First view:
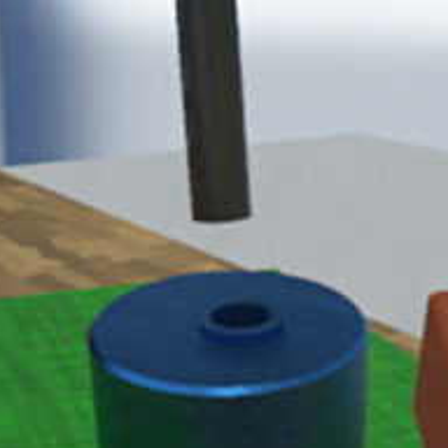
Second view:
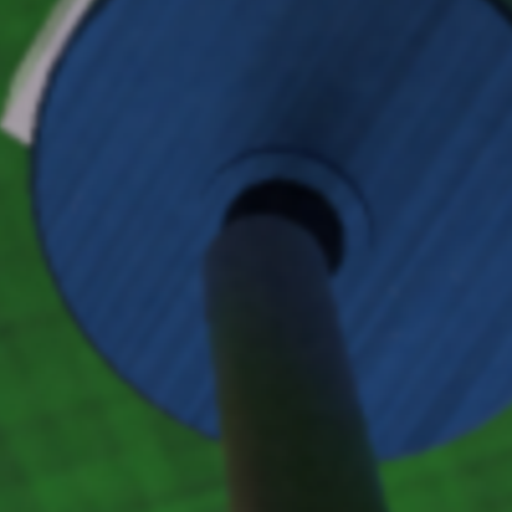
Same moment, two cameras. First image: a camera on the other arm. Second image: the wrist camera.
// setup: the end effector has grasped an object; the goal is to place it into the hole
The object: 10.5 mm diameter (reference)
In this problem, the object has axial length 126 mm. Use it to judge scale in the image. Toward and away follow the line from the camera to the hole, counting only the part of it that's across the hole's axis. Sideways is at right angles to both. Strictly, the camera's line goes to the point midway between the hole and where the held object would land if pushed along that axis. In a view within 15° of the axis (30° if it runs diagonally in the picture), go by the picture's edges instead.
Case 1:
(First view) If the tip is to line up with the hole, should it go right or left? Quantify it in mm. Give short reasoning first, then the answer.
Tip at (221, 217), hole at (241, 315)
Gap along the axis ≈ 18.7 mm
Pushed straight in, it lands at (225, 315)
Its miss has a component of 15.8 px left
Scale that way ≈ 5.55 px/mm
Offset = 15.8 / 5.55 = 2.8 mm
Answer: Right, 2.8 mm
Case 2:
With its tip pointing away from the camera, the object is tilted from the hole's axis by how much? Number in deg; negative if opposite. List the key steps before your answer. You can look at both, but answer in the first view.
If it were straight, the object would be seen about 71° from end-on
It's seen about 80° from end-on
Its back end leans 80 - 71 = 9° away from the camera, so its tip points toward the camera
Answer: -9
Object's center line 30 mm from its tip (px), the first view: (208, 39)
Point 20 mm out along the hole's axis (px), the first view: (238, 210)
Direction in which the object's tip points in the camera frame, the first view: [0.06, 0.97, 0.24]
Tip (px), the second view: (264, 276)
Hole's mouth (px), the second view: (283, 238)
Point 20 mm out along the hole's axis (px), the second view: (261, 313)
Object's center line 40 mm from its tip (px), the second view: (296, 447)
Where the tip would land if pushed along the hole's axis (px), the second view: (285, 208)
